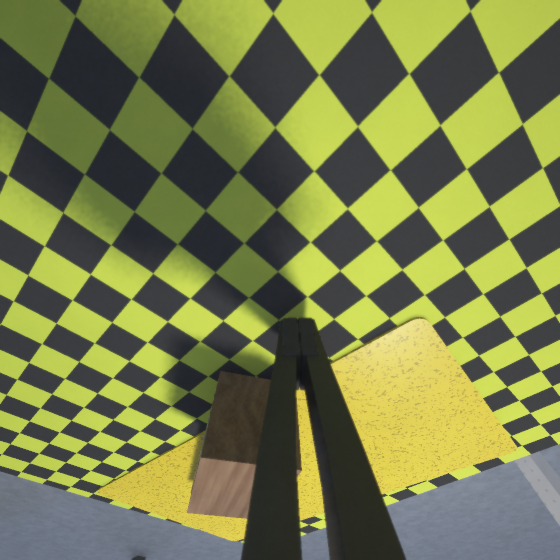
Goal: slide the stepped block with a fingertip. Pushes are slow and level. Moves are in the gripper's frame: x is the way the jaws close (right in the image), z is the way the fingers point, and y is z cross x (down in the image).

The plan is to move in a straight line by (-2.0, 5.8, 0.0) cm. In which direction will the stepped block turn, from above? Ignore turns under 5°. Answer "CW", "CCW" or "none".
none

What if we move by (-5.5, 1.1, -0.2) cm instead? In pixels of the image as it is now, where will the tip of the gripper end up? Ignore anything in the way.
(202, 351)

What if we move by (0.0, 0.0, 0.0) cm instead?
(296, 335)

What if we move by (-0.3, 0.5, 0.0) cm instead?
(291, 341)
